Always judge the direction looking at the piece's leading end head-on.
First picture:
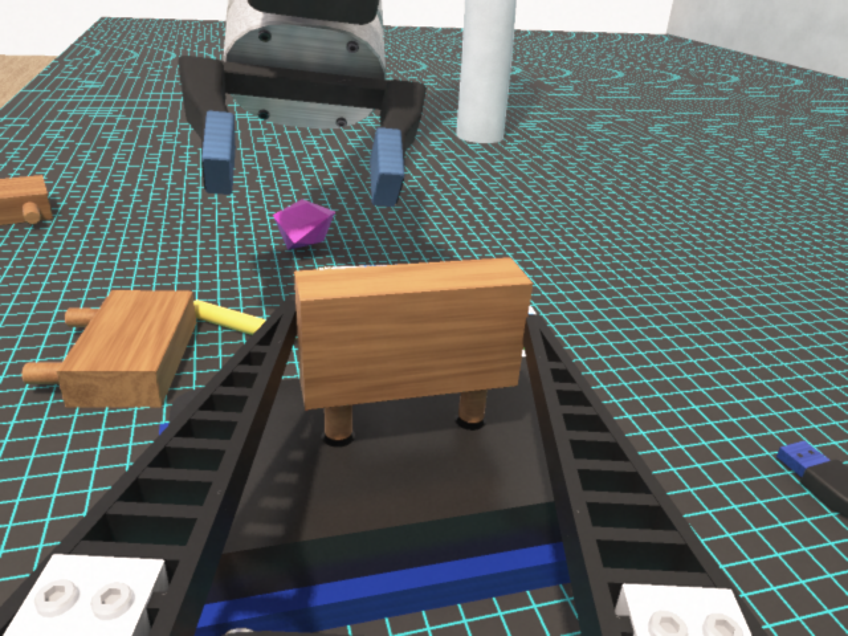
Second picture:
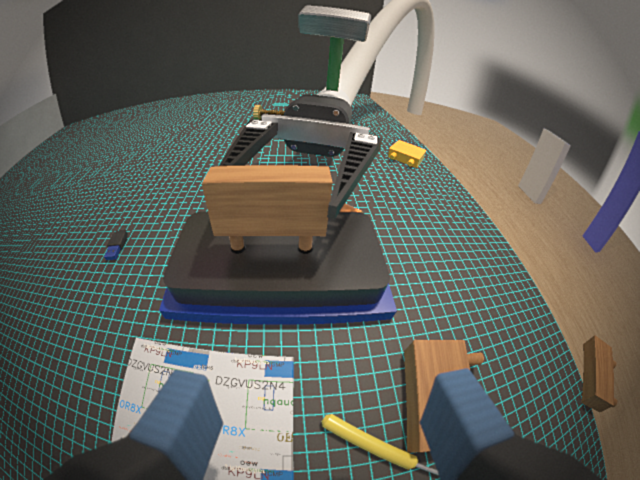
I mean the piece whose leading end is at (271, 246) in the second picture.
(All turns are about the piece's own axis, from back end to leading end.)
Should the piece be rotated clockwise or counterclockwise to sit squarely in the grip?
counterclockwise
